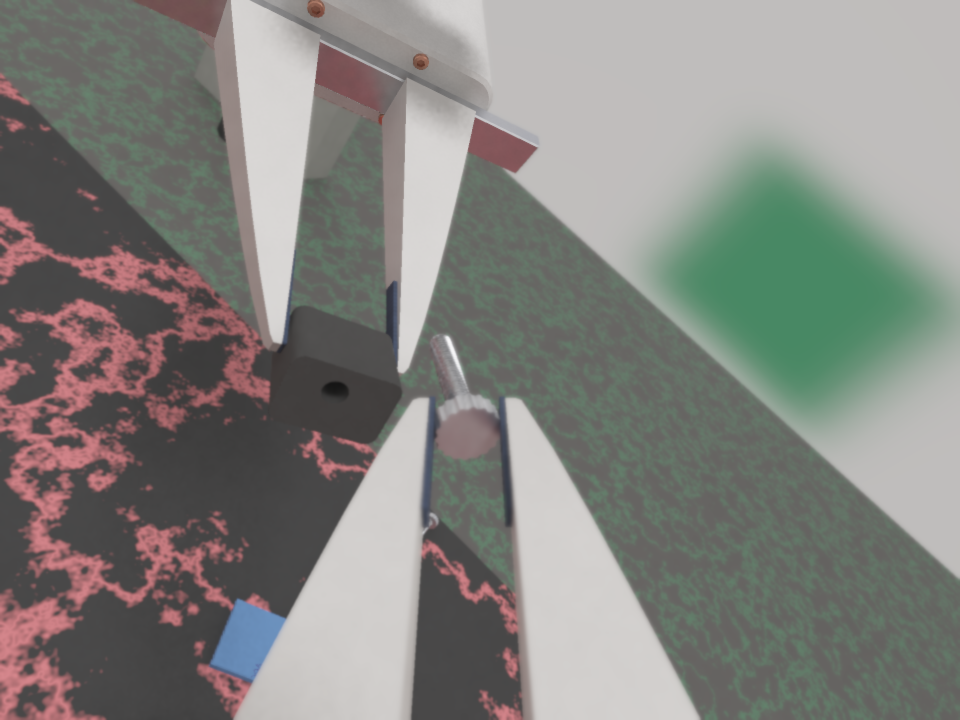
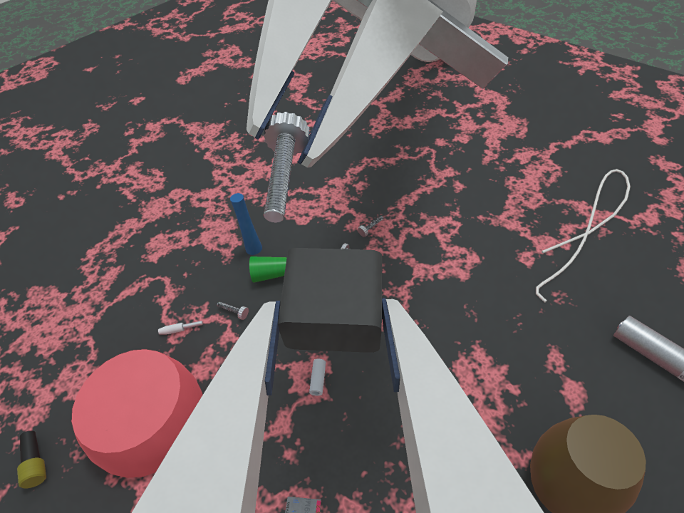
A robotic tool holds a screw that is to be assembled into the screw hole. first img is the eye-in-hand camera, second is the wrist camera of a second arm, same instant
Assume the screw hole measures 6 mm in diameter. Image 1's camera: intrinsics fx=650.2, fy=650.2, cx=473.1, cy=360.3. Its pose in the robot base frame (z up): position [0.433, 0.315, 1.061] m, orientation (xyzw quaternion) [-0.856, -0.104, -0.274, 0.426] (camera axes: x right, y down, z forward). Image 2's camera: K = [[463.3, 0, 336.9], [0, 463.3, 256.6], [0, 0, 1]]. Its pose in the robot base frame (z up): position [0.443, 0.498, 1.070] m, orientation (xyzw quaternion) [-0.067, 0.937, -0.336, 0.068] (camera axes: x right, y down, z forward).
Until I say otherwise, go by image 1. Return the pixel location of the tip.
(439, 343)
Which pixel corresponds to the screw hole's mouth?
(335, 392)
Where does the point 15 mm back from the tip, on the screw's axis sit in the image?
(453, 385)
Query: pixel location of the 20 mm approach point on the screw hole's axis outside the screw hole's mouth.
(339, 456)
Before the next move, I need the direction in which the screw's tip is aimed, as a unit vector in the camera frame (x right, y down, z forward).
[-0.21, -0.56, 0.80]
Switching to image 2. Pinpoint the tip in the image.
(273, 216)
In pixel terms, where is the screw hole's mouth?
(340, 262)
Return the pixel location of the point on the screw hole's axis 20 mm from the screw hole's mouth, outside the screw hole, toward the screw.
(343, 204)
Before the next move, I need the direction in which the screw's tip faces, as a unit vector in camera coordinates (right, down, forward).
[-0.06, 0.85, -0.53]
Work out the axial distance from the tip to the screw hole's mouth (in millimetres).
0.2
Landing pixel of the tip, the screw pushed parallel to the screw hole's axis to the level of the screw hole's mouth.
(273, 217)
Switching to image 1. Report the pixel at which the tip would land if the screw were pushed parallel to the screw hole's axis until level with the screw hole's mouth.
(439, 343)
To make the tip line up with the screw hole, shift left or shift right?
Left
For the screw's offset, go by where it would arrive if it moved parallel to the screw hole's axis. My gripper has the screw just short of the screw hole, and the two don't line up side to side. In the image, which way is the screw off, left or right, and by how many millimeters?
Right, 23.6 mm
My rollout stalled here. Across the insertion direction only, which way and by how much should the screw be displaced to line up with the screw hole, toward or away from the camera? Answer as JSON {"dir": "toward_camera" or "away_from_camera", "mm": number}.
{"dir": "away_from_camera", "mm": 7.5}
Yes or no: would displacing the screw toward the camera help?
No
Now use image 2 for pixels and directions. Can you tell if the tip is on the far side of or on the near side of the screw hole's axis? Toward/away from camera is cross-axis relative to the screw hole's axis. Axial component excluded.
Near side
